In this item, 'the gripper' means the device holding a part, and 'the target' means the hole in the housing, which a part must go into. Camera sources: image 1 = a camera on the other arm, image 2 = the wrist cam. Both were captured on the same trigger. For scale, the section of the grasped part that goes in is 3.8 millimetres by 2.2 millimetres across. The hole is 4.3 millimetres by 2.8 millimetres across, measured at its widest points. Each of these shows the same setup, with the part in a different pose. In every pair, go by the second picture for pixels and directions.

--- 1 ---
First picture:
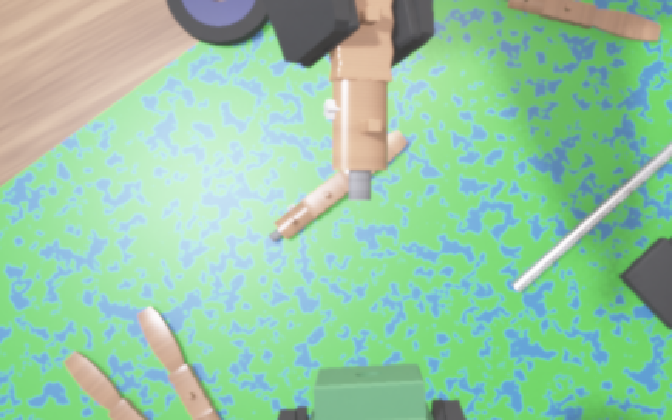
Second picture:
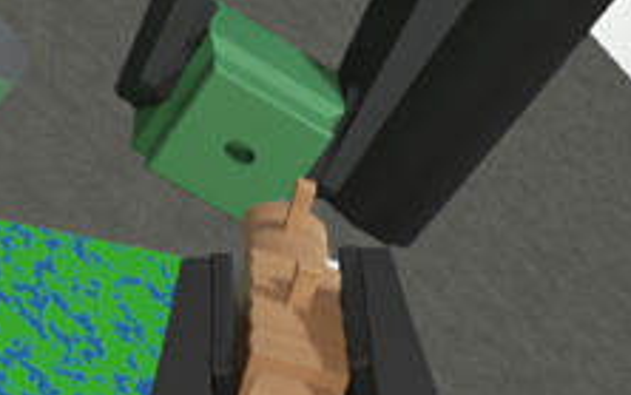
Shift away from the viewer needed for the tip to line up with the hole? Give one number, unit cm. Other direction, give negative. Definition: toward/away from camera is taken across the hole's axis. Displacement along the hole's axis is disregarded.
+0.5
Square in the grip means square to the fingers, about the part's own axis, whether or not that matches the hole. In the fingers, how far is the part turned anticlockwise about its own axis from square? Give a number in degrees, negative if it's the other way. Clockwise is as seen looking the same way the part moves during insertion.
-18.7
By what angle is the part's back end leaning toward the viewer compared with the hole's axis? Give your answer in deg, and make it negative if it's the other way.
+2.5
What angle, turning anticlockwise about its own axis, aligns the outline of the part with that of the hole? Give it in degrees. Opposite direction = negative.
-17.1
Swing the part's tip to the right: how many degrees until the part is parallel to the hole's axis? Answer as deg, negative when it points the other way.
-1.6
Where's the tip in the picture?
(283, 209)
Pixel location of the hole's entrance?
(239, 153)
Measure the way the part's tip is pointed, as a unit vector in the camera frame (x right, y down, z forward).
[-0.05, -0.21, 0.98]

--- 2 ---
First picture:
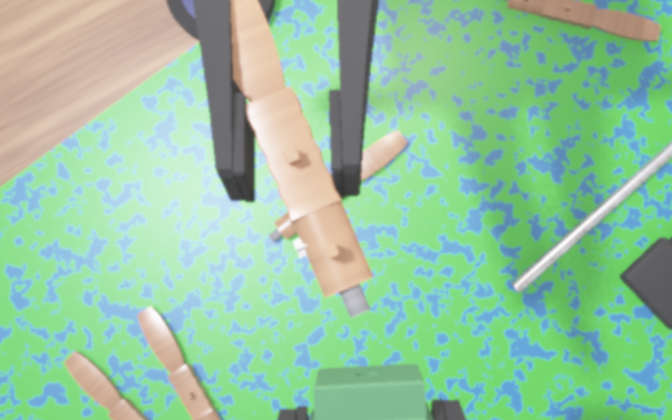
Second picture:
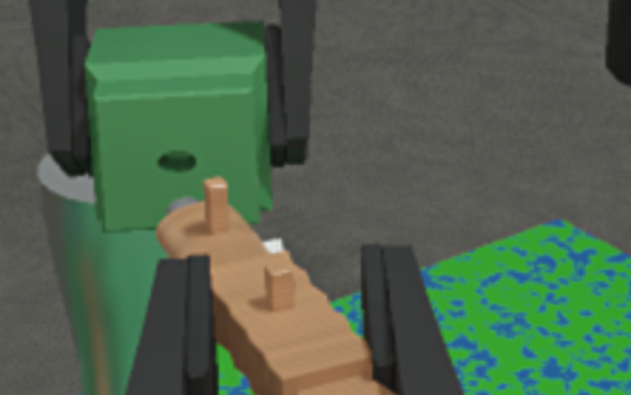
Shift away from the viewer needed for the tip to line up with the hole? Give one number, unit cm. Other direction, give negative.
-0.1
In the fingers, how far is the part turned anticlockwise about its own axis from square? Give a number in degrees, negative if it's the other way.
-0.7
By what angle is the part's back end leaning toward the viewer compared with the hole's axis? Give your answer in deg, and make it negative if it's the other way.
-0.3
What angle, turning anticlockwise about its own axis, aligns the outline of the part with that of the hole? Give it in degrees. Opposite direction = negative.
0.0
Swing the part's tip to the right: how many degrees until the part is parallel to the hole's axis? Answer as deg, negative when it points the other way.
+20.9
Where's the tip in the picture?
(182, 207)
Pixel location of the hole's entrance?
(177, 162)
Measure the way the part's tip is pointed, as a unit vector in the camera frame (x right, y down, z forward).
[-0.40, -0.24, 0.88]

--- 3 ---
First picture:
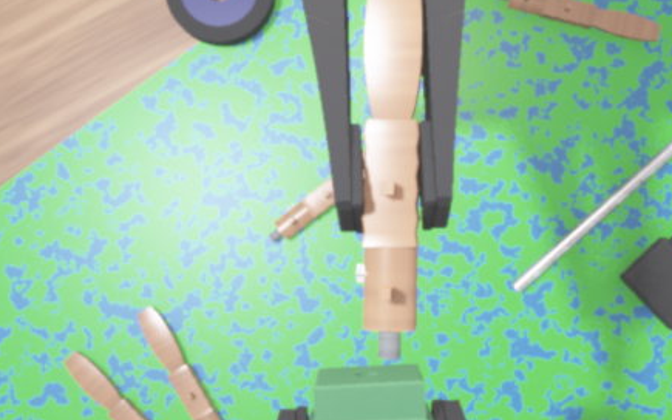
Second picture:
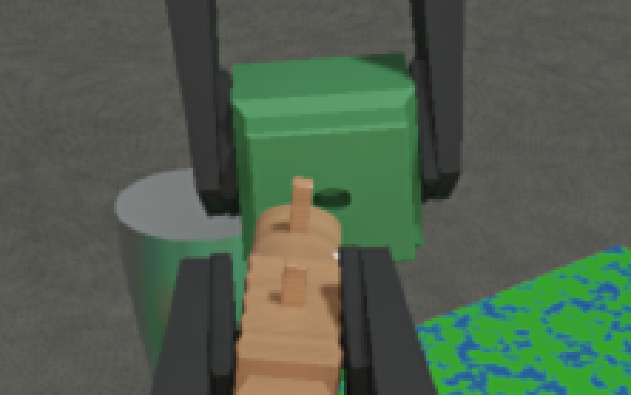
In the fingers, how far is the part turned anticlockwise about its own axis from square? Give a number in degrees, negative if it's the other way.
-7.1
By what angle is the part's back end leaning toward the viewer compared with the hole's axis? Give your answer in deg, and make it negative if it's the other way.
-0.3
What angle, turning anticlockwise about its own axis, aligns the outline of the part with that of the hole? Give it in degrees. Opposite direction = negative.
+8.2
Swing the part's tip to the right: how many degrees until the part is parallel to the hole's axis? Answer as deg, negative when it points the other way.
-3.3
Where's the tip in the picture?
(300, 210)
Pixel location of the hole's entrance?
(331, 199)
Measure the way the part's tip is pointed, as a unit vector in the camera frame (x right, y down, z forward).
[0.01, -0.21, 0.98]

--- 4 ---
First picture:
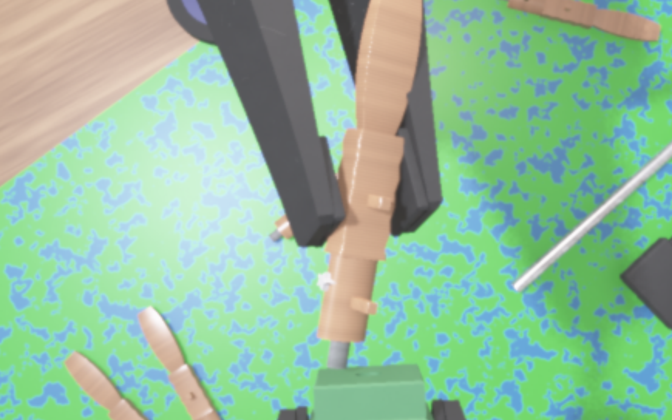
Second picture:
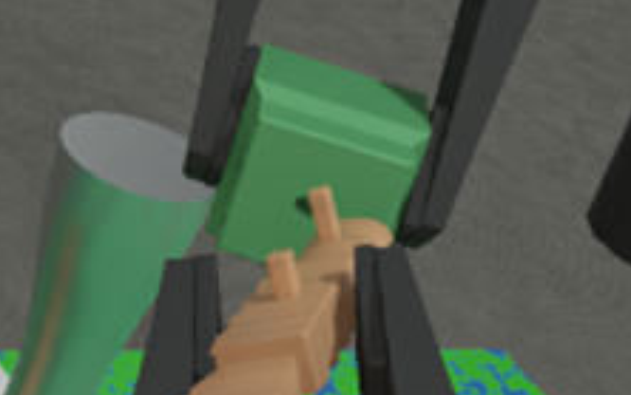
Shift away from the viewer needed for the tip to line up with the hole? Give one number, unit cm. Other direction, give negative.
-0.1
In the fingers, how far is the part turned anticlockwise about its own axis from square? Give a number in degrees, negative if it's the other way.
+11.2
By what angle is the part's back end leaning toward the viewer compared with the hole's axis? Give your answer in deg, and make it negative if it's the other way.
+3.1
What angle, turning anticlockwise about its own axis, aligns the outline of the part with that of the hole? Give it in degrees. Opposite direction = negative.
-32.1
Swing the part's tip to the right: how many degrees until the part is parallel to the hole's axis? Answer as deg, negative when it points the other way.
-11.5
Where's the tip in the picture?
(359, 228)
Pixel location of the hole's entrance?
(313, 207)
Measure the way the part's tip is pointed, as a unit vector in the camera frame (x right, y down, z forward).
[0.22, -0.12, 0.97]
